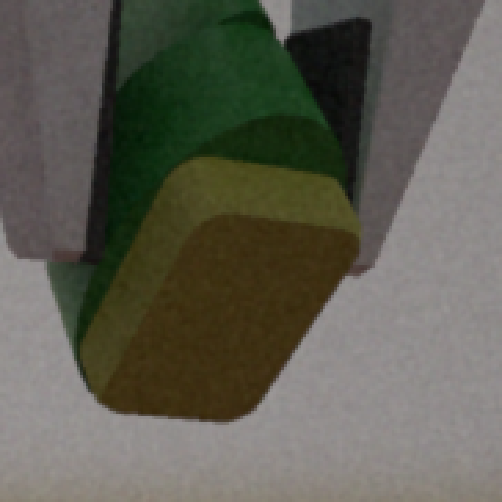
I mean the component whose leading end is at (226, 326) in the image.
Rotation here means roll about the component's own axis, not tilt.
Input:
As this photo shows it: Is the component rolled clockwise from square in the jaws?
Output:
yes

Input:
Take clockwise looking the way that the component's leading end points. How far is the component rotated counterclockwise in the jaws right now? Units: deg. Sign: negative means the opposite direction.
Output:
5

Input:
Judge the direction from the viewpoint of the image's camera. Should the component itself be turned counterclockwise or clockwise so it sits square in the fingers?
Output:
counterclockwise
